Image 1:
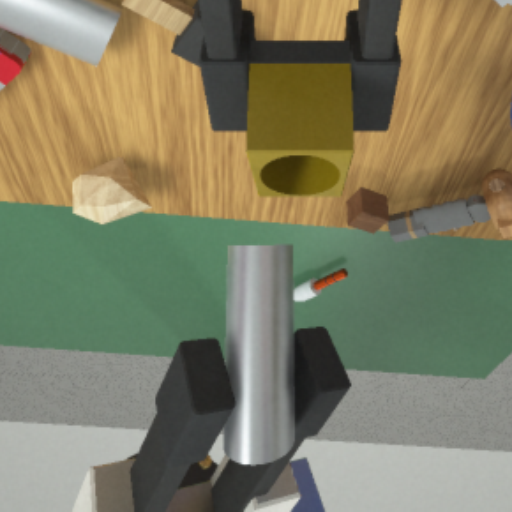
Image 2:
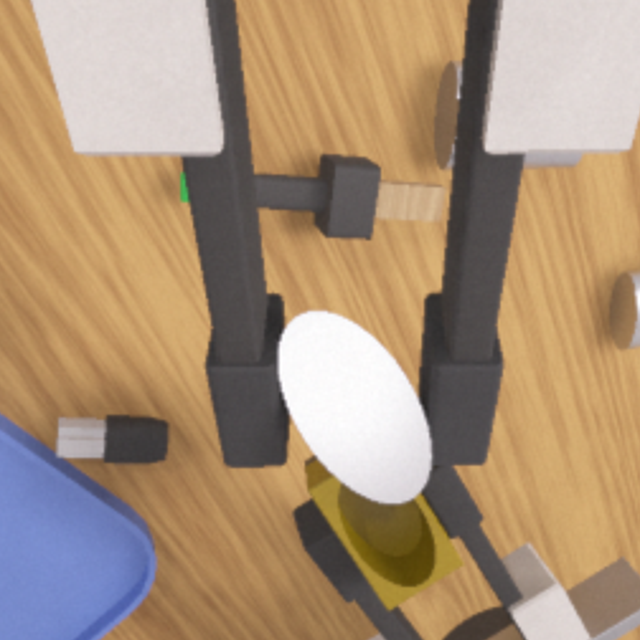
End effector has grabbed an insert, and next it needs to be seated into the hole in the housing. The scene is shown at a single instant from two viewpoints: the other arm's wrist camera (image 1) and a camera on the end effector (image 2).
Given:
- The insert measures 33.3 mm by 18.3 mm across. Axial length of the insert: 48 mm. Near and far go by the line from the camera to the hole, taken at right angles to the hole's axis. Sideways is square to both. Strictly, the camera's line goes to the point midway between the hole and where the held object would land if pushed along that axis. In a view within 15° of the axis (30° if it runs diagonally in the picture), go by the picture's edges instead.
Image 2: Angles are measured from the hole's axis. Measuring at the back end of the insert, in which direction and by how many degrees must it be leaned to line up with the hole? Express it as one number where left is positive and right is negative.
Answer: -2.1°

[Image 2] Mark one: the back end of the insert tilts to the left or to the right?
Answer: left

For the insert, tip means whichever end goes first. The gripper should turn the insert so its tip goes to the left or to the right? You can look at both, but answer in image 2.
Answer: So the tip goes to the left.

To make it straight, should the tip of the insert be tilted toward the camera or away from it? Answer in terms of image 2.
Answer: The tip should be tilted 8.8° toward the camera.

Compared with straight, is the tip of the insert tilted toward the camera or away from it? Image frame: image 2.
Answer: The tip is tilted 8.8° away from the camera.

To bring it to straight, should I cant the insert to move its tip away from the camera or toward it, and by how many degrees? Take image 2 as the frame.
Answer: Tip toward the camera, 8.8°

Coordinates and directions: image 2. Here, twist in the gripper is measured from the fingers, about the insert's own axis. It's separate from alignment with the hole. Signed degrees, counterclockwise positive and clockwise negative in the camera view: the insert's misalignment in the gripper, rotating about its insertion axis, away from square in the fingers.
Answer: 31.7°

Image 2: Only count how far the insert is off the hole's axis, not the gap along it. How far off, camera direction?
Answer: 36 mm too close to the camera.

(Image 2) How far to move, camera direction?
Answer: 36 mm away from the camera.
